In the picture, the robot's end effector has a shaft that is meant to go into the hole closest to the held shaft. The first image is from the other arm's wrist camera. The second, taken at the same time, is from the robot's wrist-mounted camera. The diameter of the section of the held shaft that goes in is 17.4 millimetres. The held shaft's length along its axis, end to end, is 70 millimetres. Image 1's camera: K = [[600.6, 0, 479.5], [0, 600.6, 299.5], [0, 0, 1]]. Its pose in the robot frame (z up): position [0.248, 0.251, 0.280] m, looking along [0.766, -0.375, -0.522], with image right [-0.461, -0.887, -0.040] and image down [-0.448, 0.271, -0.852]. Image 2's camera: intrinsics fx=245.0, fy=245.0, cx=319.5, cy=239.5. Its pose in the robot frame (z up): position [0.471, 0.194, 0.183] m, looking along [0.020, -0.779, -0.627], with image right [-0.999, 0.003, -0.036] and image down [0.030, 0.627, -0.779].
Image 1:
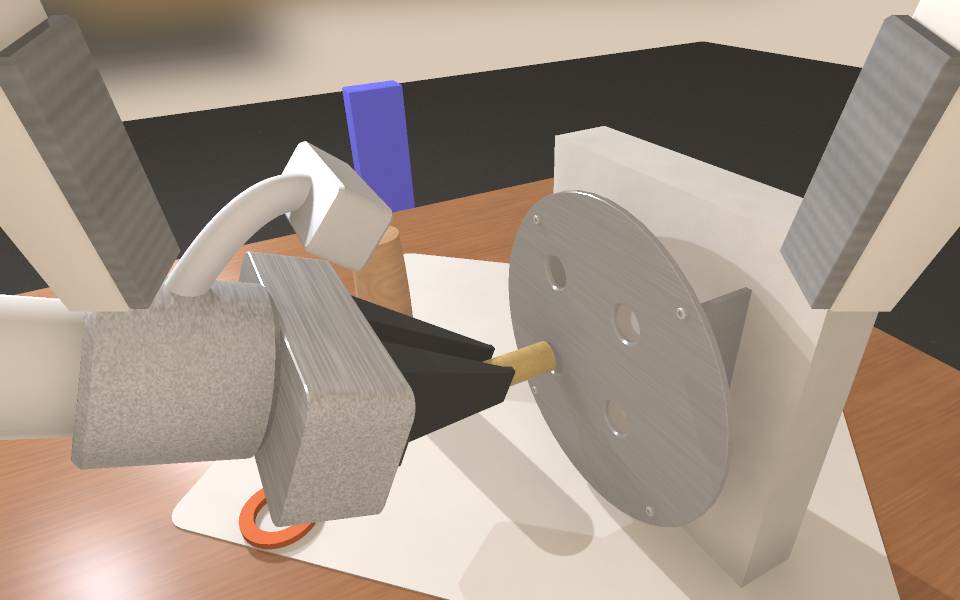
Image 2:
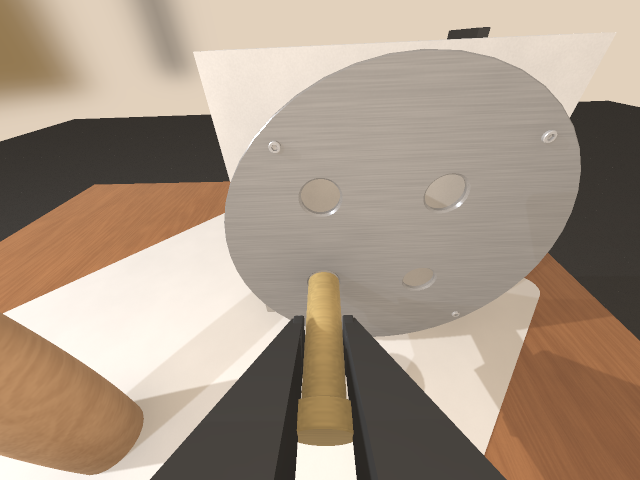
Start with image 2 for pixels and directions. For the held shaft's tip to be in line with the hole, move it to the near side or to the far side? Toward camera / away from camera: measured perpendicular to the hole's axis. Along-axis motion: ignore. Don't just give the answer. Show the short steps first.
Image 2: tip at [323, 282], hole at [323, 282]
Image 1: tip at [547, 356], hole at [552, 359]
Let g be the gap along the axis, d the offset away from image 2's camera, and s the offset to the right in image 2
s ≈ 0.0 mm
In image 2 it looks 0.2 mm out along the axis: 0.75 g + 0.66 d = 0.2
In image 1 it looks -2.7 mm across the axis (down is positive): 0.73 d + 0.69 s = -2.7
Solving: g = 3.5 mm, d = -3.7 mm
So: Far side
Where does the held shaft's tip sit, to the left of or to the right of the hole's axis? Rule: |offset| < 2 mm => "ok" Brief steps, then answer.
Tip at [323, 282], hole at [323, 282]
Gap along the axis ≈ 3.6 mm
Pushed straight in, it lands at [323, 277]
Its miss has a component of 0.0 px left
Scale that way ≈ 1.72 px/mm
Offset = 0.0 / 1.72 = 0.0 mm
So: ok
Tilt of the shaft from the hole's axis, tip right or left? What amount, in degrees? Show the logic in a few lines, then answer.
Tip at [323, 282]
50 mm back along its center line: [323, 376]
If it were straight, that would be at [325, 376]
The difference has a component of 1.8 px left
At about 2.46 px/mm, that's 1.8 / 2.46 = 0.7 mm
Its tail end leans asin(0.7 / 50) = 1° that way, so its tip points right
So: Right, 1 deg
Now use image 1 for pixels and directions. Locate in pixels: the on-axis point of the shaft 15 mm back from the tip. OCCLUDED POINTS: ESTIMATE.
[524, 364]
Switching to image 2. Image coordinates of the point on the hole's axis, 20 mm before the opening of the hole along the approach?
[324, 311]
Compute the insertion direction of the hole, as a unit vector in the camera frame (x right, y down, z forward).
[0.00, -0.63, 0.78]
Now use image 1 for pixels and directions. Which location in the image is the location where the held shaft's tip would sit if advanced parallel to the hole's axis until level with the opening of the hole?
[552, 354]
